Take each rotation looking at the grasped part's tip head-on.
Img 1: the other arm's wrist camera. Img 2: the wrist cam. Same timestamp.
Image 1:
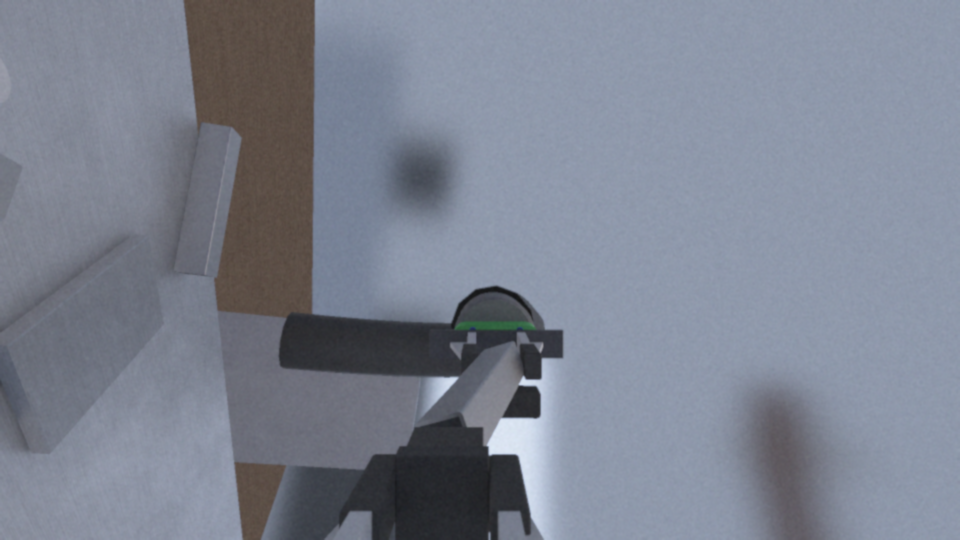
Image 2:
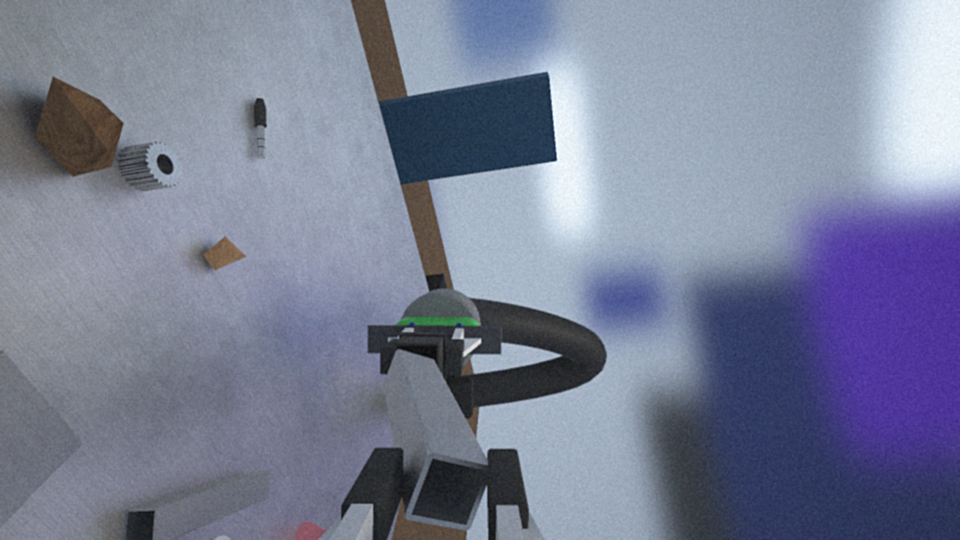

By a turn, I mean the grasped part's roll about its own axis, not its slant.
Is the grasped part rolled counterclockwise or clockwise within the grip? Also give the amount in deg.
Counterclockwise, 21°

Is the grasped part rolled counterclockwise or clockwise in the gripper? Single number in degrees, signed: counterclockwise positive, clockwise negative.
21
